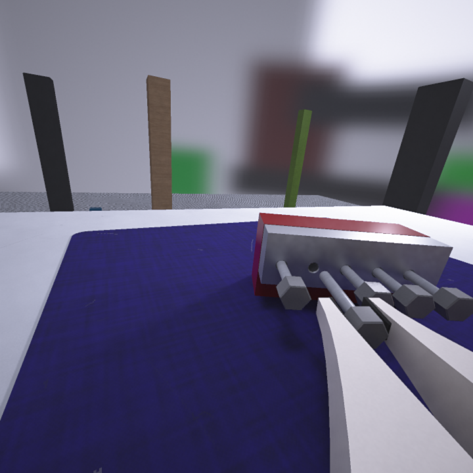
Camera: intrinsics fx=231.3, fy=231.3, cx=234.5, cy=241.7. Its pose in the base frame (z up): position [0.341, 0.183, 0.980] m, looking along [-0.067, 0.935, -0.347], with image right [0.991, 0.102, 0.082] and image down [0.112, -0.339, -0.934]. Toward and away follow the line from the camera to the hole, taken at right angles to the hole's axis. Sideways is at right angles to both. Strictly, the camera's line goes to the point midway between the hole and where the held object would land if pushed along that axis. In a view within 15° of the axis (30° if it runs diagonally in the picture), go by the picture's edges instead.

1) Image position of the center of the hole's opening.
(313, 267)
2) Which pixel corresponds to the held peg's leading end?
(324, 275)
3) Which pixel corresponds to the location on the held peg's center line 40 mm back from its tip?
(361, 325)
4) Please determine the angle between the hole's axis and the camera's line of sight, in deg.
32 deg
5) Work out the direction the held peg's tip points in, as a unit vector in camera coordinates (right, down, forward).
[0.00, -0.35, 0.94]
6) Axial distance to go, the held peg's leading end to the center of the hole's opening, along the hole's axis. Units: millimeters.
9 mm
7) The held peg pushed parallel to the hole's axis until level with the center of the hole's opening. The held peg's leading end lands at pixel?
(318, 268)
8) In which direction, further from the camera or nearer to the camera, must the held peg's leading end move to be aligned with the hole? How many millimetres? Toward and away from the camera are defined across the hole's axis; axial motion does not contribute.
Nearer, 2 mm
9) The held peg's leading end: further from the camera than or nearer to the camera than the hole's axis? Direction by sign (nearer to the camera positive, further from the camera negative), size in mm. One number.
-2
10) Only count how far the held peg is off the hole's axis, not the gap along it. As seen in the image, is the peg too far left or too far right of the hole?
Too far right
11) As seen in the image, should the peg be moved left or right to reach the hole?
Left
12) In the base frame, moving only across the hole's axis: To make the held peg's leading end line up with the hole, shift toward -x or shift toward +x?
-x
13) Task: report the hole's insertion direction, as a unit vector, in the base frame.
[-0.10, 0.99, 0.00]
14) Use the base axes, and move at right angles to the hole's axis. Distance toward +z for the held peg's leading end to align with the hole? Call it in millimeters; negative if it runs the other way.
0
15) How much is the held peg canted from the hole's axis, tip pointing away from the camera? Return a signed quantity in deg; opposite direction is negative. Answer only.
0
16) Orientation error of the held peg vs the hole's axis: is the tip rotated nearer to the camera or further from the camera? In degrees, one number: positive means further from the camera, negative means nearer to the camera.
0
